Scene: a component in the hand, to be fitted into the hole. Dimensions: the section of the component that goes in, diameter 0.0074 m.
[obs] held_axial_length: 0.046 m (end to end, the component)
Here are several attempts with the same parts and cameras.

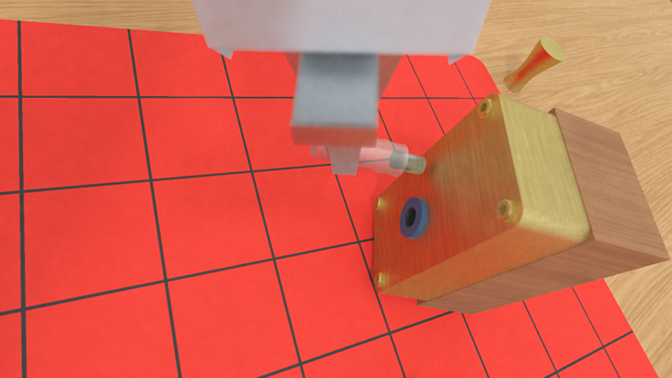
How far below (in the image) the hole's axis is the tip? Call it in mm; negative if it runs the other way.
-21.5

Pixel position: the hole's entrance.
(410, 217)

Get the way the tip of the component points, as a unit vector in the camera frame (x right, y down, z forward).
[0.94, 0.19, 0.29]

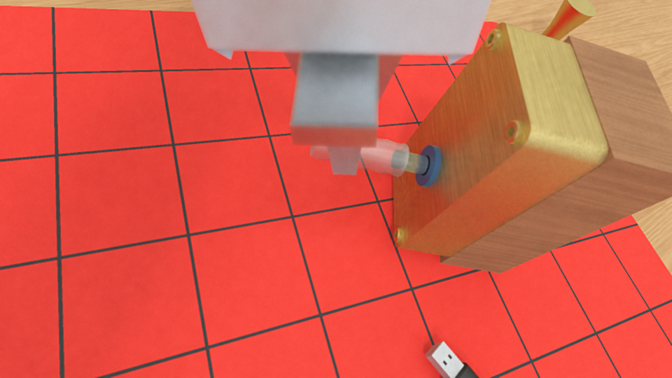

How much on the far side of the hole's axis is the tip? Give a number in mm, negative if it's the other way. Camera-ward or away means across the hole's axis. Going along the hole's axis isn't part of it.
0.0

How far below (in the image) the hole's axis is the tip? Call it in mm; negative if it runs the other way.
0.0

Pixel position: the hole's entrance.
(425, 165)

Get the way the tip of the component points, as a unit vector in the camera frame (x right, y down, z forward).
[0.96, 0.19, 0.21]

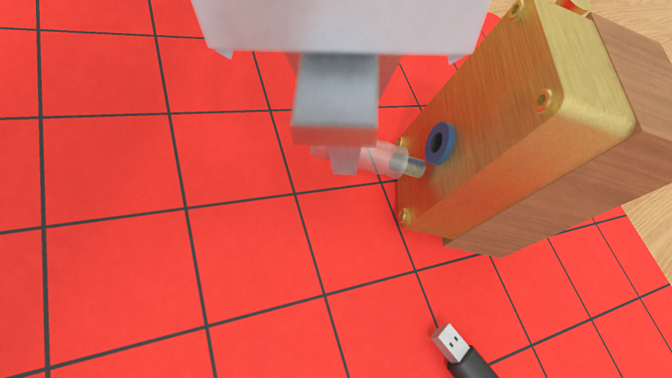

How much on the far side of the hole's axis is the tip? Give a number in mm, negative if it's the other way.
5.3

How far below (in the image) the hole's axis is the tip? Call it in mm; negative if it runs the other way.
11.7

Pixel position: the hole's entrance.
(436, 142)

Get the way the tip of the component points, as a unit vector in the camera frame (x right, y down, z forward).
[0.93, 0.23, 0.29]

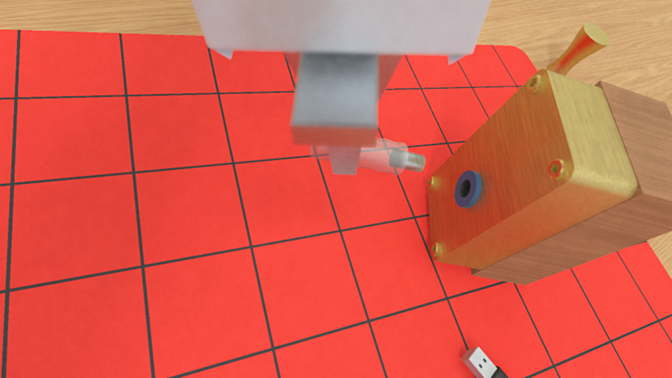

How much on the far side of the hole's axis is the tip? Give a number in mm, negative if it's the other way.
-8.6

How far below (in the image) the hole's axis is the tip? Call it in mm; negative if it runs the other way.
-5.9

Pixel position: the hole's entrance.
(465, 188)

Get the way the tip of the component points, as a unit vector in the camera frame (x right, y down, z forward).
[0.93, 0.17, 0.32]

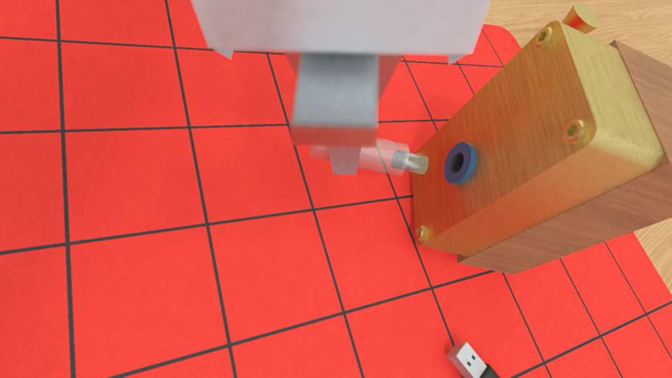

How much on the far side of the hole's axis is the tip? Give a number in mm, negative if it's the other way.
5.2

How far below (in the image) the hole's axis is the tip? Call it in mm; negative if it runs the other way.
4.6

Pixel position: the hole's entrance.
(456, 162)

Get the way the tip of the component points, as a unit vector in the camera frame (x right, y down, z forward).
[0.96, 0.19, 0.20]

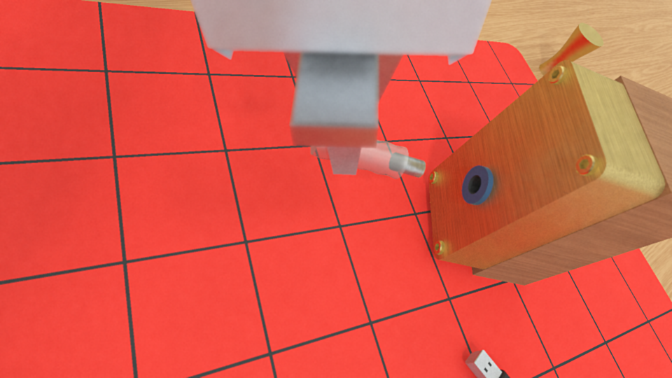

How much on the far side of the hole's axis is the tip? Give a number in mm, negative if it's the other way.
0.0

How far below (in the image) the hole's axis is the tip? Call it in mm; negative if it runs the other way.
0.0

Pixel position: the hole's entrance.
(474, 184)

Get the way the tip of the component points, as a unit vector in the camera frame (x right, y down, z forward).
[0.93, 0.23, 0.29]

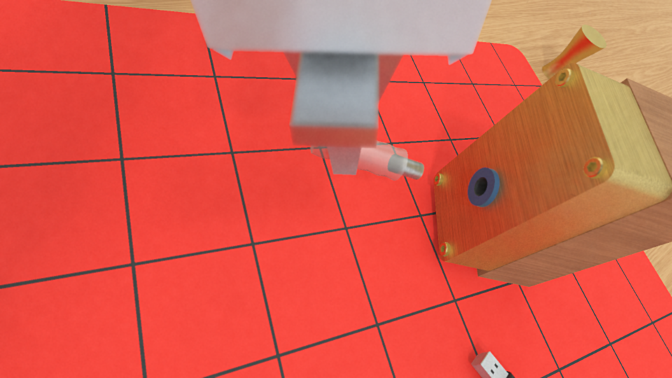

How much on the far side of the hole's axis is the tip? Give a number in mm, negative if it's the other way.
1.5

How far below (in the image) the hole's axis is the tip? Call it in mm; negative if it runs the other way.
1.0

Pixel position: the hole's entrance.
(480, 186)

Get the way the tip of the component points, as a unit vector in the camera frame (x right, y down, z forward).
[0.91, 0.26, 0.32]

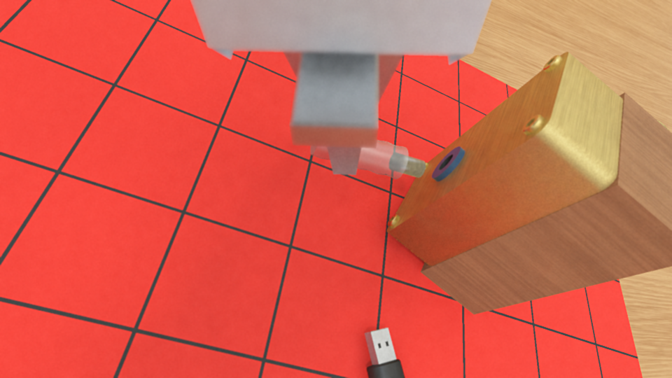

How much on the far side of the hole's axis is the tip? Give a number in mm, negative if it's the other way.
-4.9

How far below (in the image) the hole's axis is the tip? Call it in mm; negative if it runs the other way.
8.6

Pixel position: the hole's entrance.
(445, 162)

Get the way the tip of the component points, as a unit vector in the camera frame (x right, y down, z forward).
[0.93, 0.23, 0.29]
